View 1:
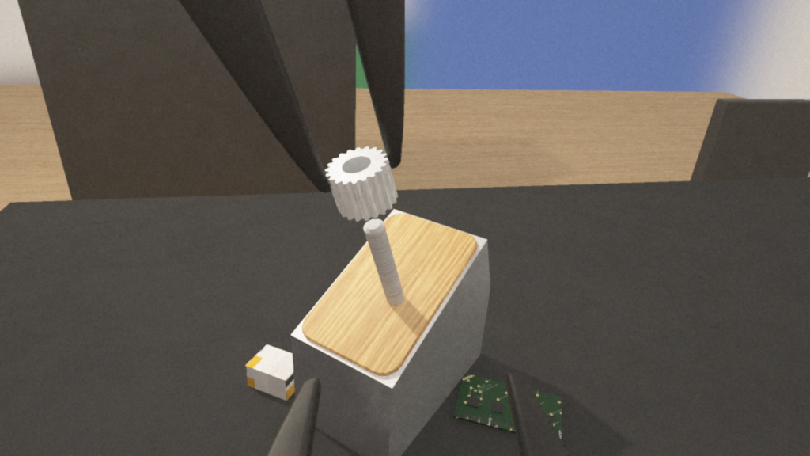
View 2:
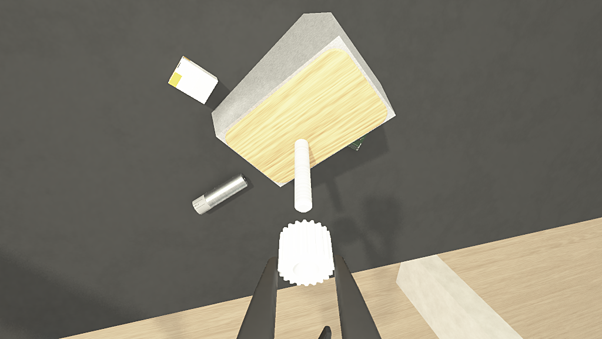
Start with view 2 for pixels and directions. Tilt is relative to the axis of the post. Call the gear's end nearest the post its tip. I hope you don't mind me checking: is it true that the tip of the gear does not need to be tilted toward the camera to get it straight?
No
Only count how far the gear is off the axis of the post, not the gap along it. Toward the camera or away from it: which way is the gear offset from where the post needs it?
Away
